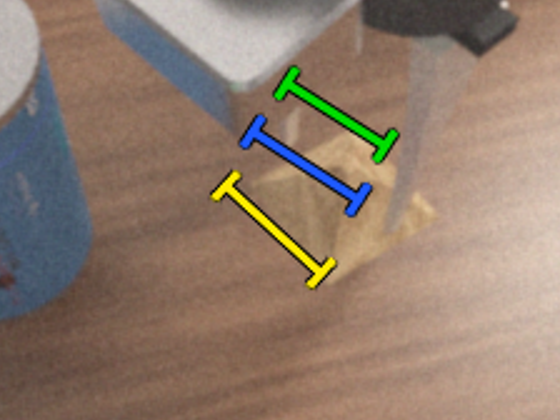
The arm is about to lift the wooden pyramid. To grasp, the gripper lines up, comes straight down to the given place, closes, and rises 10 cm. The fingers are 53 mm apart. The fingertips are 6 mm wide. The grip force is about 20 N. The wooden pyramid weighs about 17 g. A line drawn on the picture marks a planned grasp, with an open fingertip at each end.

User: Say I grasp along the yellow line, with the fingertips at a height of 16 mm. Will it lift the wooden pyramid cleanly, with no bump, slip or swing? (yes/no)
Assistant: no
